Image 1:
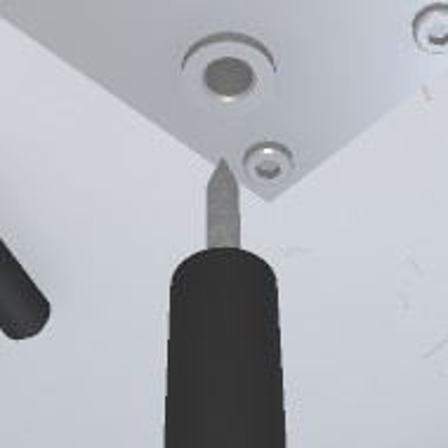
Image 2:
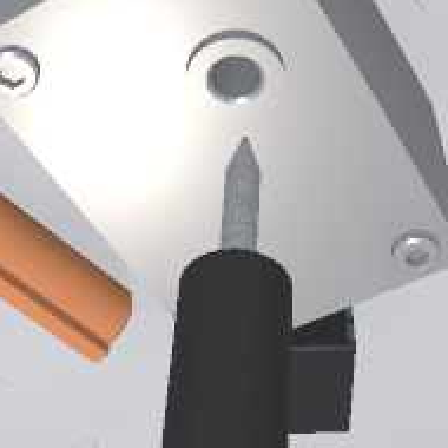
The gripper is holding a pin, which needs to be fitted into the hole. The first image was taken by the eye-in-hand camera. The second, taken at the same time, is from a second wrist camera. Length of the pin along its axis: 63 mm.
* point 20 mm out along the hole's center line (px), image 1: (225, 194)
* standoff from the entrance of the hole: 1.28 cm
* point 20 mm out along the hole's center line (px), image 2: (236, 191)
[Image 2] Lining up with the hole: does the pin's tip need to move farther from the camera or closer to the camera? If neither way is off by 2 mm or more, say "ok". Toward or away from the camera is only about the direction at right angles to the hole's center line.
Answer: ok
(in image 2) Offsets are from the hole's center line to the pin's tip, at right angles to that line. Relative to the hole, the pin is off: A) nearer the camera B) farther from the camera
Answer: A
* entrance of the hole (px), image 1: (228, 79)
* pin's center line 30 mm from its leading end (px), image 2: (230, 365)
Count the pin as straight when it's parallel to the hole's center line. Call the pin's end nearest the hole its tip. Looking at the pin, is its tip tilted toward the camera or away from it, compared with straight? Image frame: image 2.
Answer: toward
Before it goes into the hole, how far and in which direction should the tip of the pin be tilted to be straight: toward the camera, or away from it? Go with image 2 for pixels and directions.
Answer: 4.1° away from the camera
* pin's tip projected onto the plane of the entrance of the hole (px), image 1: (224, 89)
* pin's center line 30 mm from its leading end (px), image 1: (224, 353)
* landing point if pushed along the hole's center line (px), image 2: (243, 70)
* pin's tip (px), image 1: (222, 159)
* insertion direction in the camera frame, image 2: [0.05, -0.66, 0.75]
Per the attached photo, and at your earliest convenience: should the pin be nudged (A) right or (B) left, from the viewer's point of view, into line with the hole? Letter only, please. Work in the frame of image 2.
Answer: B
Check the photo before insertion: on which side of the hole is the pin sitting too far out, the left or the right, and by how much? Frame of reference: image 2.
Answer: The right, 0.9 mm
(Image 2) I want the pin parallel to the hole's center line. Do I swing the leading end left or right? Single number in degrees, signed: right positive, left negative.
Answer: -3.0
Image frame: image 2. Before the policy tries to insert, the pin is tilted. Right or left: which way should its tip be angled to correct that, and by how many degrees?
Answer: Left, 3.0 degrees
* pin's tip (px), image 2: (245, 138)
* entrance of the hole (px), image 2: (235, 80)
